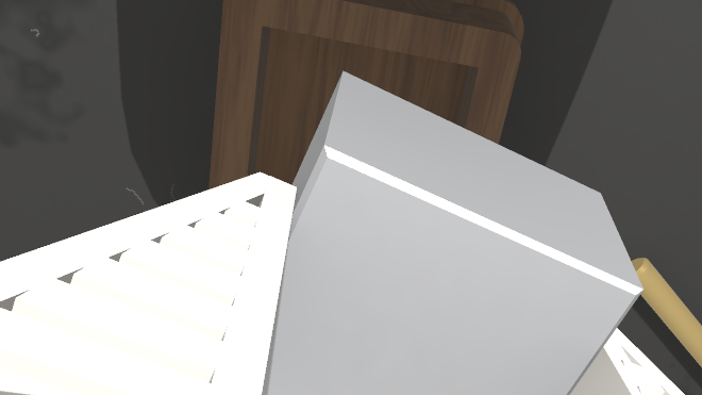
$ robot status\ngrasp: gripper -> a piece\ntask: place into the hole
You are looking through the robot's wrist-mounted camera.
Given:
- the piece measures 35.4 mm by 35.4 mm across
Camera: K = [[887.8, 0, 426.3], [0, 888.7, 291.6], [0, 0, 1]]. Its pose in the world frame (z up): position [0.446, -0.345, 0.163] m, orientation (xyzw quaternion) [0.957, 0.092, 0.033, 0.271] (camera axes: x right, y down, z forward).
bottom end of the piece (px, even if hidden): x=413, y=248
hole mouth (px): x=355, y=147
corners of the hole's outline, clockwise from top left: x=262, y=25, x=478, y=67, x=435, y=253, x=242, y=221
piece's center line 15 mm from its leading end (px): x=413, y=306
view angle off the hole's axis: 23 degrees
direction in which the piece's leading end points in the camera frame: [-0.01, -0.50, 0.87]
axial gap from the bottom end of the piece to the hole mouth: 43.4 mm
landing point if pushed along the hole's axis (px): x=413, y=126
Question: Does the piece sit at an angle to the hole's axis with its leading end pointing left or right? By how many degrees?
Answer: 0 degrees
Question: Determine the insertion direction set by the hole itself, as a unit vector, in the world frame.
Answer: [0.00, 0.00, -1.00]
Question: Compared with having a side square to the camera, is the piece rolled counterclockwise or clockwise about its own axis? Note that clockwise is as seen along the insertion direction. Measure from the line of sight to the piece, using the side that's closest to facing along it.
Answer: clockwise
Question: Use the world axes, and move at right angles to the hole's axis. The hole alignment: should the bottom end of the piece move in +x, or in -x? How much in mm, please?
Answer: 9.3 mm -x
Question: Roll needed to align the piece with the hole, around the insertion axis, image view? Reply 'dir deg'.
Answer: ccw 15
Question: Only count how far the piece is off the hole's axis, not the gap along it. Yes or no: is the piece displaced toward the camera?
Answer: Yes
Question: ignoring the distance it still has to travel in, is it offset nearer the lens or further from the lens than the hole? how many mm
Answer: nearer the lens, 4.8 mm
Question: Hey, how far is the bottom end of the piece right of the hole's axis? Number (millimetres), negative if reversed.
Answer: 9.8
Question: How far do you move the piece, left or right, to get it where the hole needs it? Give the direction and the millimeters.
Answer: 9.8 mm left
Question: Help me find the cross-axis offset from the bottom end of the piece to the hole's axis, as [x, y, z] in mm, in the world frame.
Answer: [-9.3, -5.8, 0.0]
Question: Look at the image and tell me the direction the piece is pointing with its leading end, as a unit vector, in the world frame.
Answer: [0.01, -0.03, -1.00]
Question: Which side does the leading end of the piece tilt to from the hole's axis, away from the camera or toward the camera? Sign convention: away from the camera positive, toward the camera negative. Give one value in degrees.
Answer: 2
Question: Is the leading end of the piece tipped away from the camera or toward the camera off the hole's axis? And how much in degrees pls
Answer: 2 degrees away
